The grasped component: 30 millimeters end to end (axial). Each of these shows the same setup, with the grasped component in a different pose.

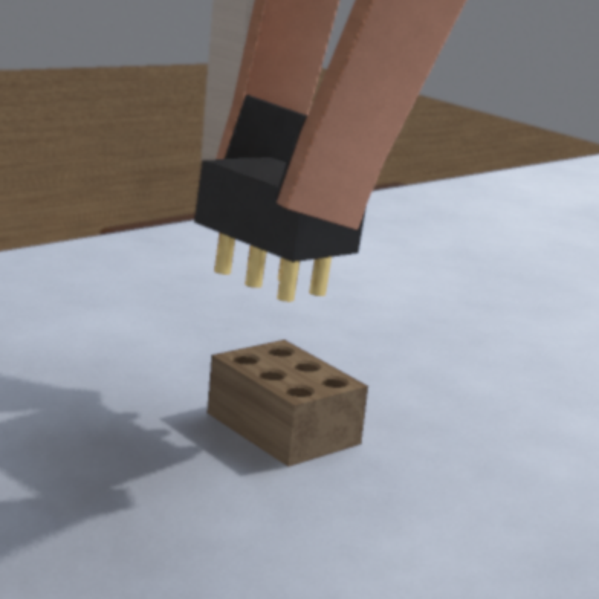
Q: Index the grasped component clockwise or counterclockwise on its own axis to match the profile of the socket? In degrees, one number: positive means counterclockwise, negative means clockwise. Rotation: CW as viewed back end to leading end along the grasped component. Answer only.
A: -7.1

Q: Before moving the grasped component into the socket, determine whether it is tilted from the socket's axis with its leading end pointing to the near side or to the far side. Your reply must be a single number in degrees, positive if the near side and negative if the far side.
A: +2.6

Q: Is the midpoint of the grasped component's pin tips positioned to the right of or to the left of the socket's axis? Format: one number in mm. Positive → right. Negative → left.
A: -7.5
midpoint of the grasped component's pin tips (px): (269, 282)
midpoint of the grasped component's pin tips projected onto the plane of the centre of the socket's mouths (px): (261, 365)
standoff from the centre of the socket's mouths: 24.2 mm

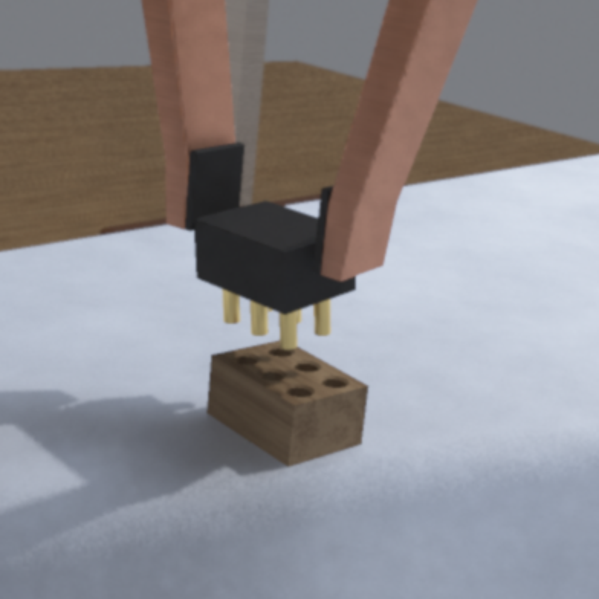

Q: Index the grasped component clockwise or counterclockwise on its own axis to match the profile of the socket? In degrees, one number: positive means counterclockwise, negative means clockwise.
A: -2.9

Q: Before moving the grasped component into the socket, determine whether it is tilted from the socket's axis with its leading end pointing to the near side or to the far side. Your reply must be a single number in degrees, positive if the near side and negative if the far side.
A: -1.9

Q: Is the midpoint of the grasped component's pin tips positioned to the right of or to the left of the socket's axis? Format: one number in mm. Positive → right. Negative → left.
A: -4.5
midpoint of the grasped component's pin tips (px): (276, 326)
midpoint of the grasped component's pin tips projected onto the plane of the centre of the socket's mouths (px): (273, 360)
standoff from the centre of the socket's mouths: 10.1 mm

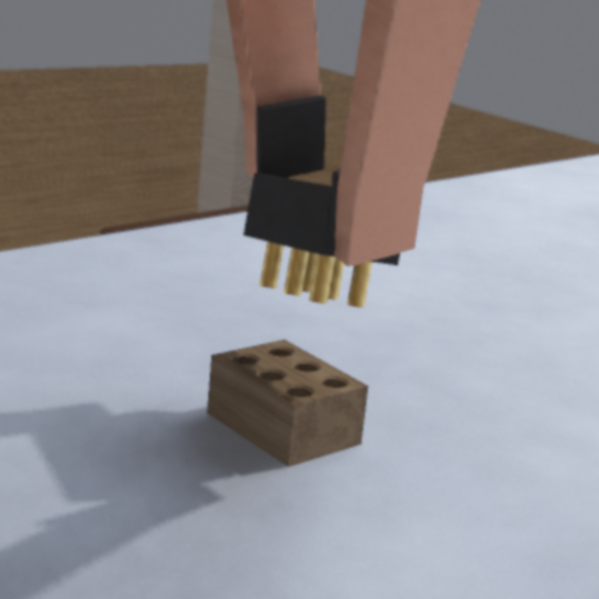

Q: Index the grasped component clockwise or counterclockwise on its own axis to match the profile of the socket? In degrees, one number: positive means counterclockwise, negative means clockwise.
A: +6.5

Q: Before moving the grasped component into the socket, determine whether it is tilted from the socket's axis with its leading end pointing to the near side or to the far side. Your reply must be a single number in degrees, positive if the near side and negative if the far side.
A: +14.8

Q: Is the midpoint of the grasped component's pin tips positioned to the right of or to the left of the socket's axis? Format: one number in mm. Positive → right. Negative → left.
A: +3.7
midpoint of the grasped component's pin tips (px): (310, 296)
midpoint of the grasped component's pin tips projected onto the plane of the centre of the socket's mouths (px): (302, 377)
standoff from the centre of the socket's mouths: 23.4 mm

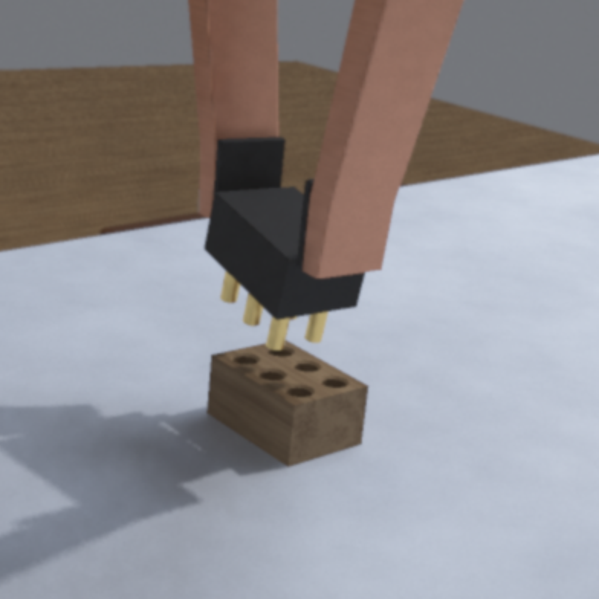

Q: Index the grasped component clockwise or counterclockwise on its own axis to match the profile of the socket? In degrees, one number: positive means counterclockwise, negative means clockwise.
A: +4.0

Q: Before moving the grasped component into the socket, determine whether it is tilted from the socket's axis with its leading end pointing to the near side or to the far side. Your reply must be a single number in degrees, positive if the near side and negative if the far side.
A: -9.3

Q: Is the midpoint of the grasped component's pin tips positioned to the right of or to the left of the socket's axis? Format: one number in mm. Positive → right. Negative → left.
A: -6.4
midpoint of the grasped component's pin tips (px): (270, 318)
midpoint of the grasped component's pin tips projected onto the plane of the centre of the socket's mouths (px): (265, 368)
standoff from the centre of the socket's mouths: 14.8 mm

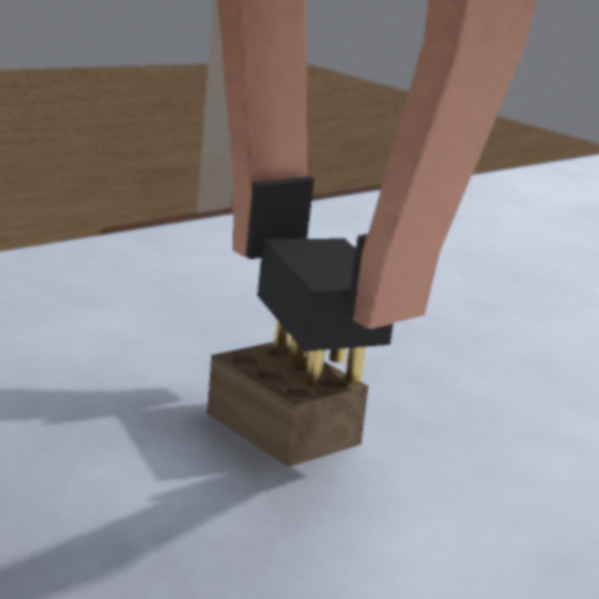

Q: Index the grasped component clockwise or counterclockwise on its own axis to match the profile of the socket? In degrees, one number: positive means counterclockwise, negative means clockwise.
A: +17.2

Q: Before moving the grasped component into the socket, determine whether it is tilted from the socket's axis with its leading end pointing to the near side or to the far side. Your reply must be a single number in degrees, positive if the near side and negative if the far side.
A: -2.5

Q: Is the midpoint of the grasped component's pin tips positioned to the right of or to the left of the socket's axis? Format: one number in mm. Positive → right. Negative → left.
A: +7.3
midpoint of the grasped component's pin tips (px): (316, 361)
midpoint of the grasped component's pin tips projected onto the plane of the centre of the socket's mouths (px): (316, 364)
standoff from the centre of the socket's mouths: 0.8 mm

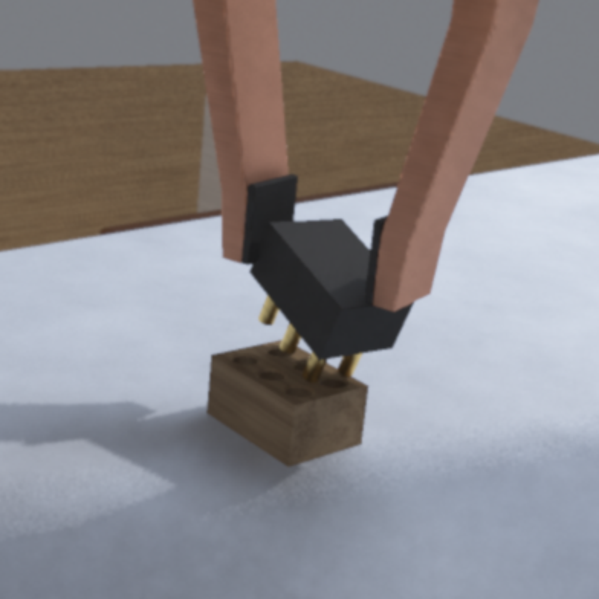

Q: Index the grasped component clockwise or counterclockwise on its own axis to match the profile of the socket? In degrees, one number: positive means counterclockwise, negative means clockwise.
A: +2.8

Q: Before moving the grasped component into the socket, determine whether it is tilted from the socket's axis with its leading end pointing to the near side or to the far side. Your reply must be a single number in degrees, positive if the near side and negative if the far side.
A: -14.6

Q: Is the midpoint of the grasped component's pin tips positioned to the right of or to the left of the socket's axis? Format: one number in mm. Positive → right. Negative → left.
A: +3.7
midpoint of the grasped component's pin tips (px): (305, 345)
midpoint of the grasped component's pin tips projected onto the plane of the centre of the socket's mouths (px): (303, 363)
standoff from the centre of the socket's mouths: 5.3 mm

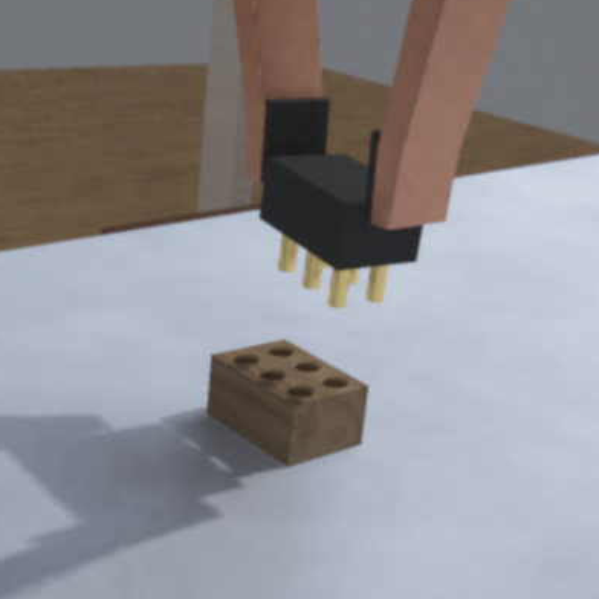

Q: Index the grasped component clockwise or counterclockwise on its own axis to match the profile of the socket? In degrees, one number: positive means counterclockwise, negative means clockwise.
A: +5.2

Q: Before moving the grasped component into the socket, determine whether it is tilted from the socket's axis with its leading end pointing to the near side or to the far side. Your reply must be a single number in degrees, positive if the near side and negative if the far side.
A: -3.0

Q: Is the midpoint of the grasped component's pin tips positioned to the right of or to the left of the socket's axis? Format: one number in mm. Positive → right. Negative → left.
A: +8.3
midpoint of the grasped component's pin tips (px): (329, 283)
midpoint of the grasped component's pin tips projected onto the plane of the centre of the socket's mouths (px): (319, 378)
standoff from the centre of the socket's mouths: 27.5 mm

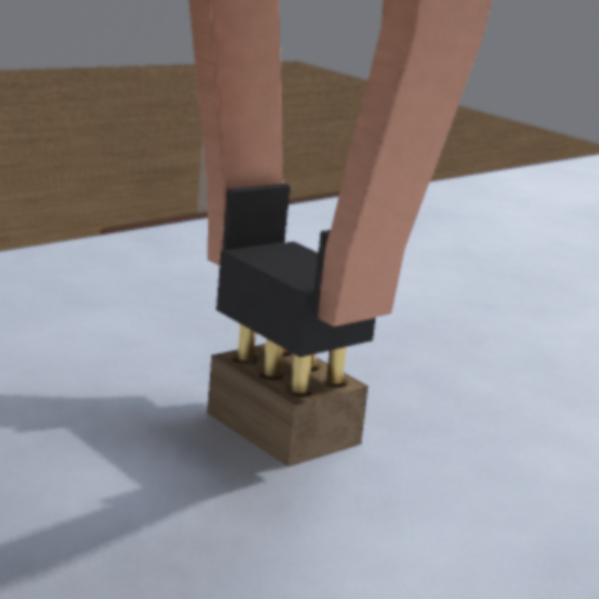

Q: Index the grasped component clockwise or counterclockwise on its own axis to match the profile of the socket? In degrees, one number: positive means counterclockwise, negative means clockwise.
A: 0.0

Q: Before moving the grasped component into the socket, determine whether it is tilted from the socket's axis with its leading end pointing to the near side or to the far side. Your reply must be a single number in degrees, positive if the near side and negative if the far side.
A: 0.0

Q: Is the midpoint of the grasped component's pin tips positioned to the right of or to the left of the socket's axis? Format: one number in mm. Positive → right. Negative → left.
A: 0.0
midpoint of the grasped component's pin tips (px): (289, 368)
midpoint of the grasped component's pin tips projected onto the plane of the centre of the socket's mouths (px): (289, 370)
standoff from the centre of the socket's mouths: 0.5 mm
